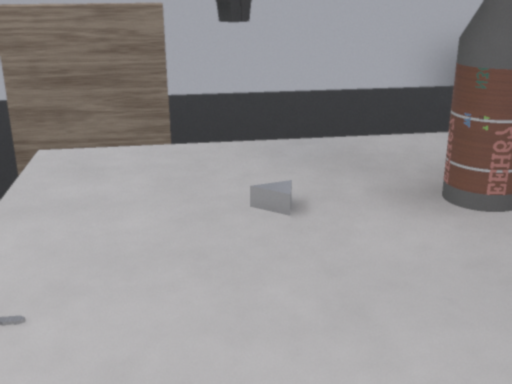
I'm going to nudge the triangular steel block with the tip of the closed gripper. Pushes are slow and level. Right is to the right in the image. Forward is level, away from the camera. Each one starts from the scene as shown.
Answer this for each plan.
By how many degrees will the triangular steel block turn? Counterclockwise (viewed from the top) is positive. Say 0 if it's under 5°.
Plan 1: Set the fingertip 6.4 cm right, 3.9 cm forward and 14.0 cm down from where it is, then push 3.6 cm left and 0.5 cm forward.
67
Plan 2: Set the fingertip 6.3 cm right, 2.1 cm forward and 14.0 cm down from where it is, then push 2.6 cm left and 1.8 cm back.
-38
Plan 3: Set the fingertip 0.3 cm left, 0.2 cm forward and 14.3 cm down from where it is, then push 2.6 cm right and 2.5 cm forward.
-25
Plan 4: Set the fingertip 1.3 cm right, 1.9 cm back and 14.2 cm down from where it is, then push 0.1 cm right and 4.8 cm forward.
-34
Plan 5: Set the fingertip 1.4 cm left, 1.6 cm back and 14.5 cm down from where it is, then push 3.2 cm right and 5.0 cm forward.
-62
